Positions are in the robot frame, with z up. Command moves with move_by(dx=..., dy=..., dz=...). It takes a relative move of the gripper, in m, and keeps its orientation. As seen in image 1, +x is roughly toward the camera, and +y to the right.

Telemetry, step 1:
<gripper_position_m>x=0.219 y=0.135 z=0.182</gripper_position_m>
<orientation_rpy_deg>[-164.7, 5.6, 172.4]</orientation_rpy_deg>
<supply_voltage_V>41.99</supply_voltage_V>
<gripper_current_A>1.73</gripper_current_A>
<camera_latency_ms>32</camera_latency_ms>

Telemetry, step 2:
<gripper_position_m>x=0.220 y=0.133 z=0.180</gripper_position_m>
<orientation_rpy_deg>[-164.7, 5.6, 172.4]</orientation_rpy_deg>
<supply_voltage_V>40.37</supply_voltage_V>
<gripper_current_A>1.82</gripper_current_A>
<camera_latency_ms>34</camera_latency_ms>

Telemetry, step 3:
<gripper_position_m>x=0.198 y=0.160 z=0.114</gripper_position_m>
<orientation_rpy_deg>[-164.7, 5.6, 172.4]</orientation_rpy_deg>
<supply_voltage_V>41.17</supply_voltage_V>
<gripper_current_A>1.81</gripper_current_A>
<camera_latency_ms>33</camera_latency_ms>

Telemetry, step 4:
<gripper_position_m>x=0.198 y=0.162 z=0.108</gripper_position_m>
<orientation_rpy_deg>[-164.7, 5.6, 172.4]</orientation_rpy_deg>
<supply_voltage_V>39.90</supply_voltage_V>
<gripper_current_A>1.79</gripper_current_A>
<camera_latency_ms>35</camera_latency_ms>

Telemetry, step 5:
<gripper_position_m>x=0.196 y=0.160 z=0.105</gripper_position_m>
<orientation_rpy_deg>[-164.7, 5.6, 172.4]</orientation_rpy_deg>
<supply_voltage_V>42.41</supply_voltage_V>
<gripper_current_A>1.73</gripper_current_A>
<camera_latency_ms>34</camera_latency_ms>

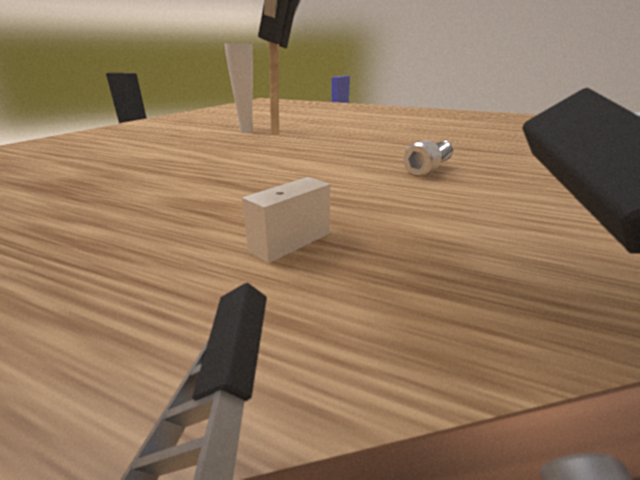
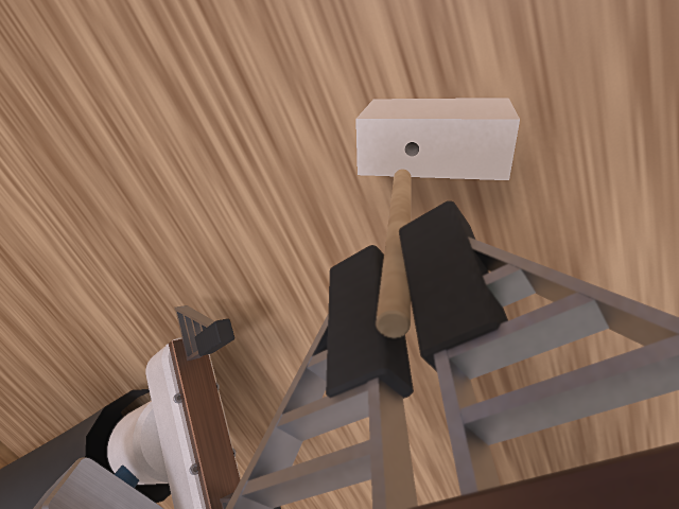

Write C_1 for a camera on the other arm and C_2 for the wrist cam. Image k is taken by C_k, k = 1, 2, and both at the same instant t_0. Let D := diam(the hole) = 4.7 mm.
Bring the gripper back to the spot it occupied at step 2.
move_by(dx=0.024, dy=-0.027, dz=0.075)
